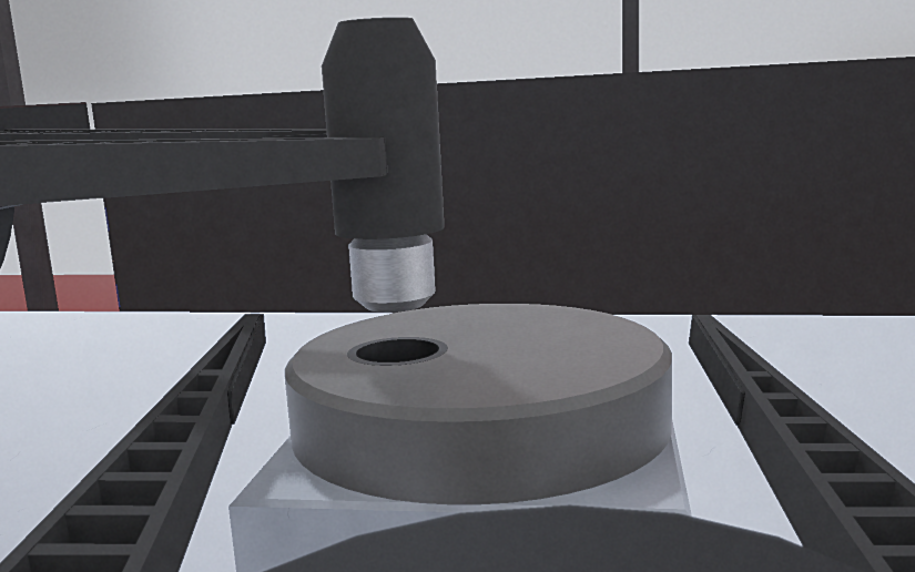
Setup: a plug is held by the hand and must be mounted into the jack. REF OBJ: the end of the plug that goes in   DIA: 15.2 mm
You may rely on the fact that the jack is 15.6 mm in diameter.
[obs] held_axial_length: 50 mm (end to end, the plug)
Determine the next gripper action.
It's lined up and straight, so push it straight in.
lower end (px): [394, 305]
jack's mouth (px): [397, 350]
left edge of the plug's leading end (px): [366, 307]
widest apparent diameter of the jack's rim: 83 px
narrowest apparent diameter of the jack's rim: 23 px
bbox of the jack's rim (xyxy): [356, 339, 439, 362]
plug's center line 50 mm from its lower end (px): [375, 20]
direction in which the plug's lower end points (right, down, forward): [0.05, 0.97, 0.25]
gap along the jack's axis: 8.7 mm
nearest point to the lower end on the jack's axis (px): [394, 305]
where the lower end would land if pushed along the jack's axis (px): [397, 350]
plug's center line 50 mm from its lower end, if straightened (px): [375, 21]
